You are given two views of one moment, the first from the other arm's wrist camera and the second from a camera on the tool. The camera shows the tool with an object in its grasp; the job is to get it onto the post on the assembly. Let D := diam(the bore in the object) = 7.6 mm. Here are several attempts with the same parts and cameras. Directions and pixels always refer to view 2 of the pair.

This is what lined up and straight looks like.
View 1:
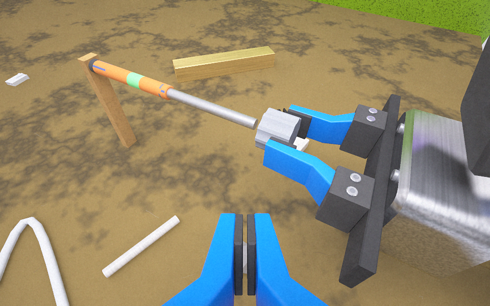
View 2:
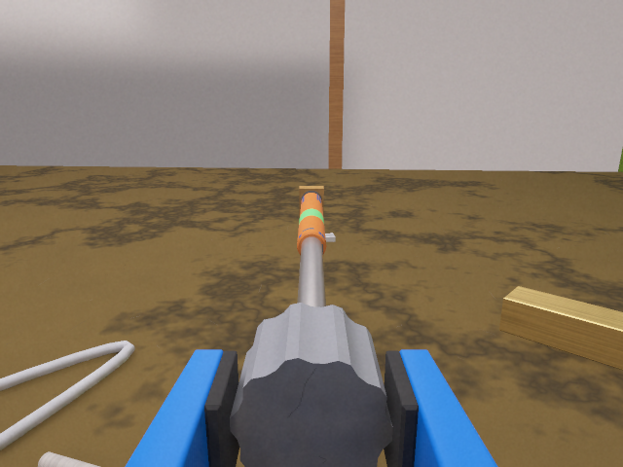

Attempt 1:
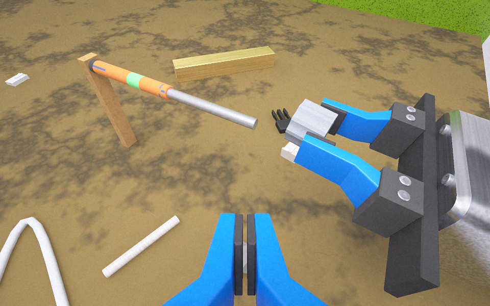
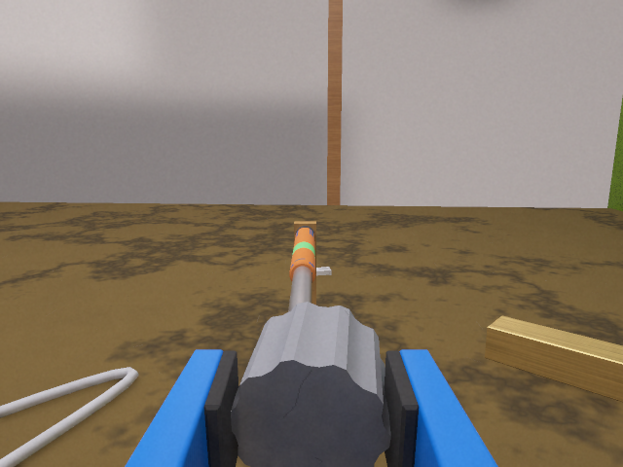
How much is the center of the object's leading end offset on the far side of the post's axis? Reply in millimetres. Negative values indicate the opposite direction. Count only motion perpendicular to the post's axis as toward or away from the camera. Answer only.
-10.0
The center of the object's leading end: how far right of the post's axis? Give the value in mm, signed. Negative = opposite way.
4.6
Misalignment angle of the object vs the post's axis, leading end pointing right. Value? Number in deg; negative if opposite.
6
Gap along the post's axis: 22.3 mm

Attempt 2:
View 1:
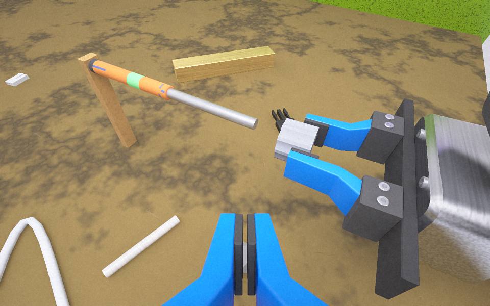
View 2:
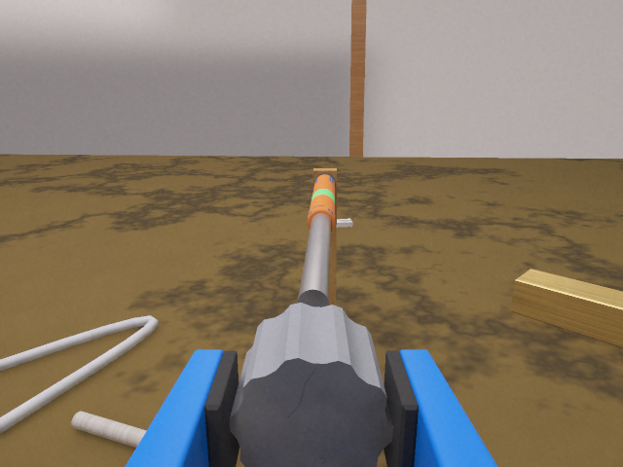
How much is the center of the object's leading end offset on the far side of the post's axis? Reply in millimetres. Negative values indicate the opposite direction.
3.6
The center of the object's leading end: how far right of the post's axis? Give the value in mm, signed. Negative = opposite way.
0.8
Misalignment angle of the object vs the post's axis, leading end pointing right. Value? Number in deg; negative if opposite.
-3
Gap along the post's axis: 17.5 mm

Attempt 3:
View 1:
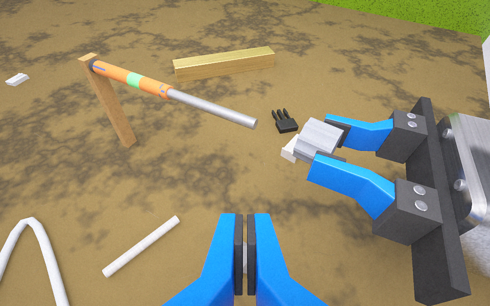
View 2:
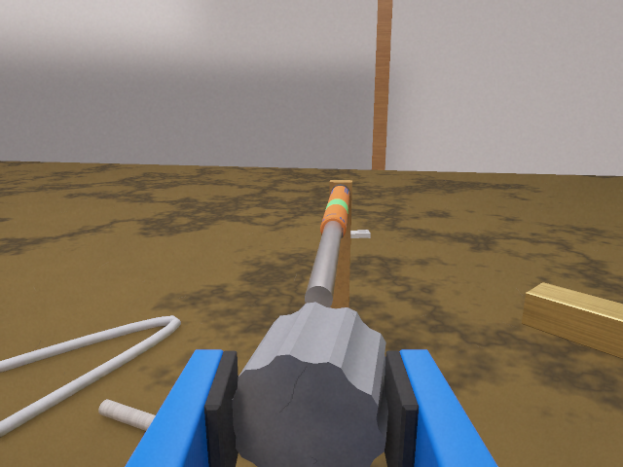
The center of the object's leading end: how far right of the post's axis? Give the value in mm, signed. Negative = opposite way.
3.9
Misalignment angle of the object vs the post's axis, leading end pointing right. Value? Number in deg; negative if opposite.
7
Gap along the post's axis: 29.2 mm

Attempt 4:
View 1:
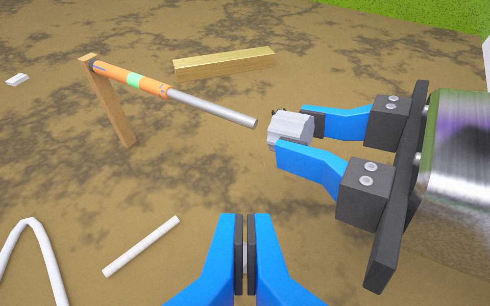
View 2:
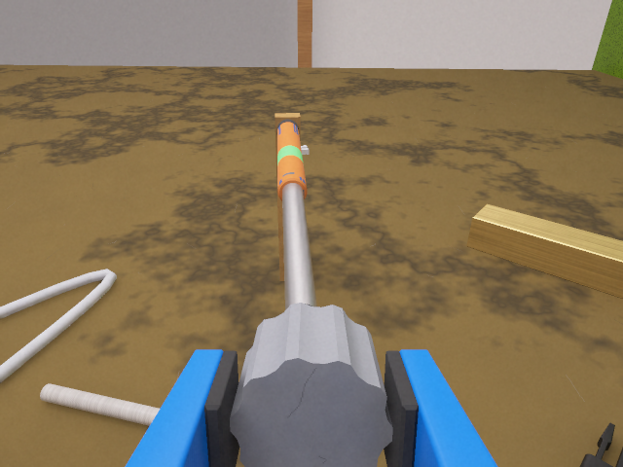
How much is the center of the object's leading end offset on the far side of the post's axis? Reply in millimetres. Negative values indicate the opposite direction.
0.1
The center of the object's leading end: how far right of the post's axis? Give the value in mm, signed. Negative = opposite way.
1.2
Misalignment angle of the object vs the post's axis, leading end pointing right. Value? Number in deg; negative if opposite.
3
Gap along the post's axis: 13.5 mm
